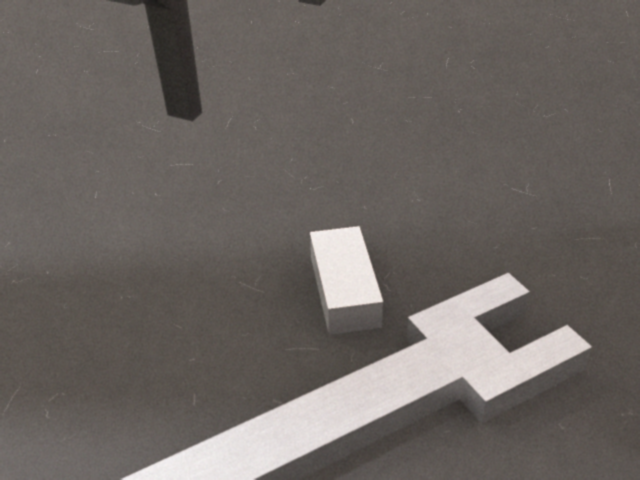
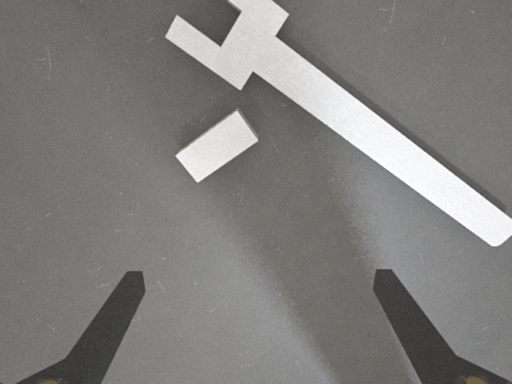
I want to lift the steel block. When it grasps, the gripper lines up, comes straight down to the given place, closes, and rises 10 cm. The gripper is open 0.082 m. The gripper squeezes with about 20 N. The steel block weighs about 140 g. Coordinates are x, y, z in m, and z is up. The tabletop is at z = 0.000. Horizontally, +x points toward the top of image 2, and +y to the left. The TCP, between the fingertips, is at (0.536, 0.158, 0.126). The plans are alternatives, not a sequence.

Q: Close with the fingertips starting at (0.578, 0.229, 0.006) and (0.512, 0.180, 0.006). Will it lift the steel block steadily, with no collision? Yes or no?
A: Yes

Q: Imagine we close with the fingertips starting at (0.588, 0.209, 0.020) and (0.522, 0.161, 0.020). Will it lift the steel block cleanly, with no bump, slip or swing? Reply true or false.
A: false

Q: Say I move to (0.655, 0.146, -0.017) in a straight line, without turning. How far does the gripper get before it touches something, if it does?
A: About 0.148 m
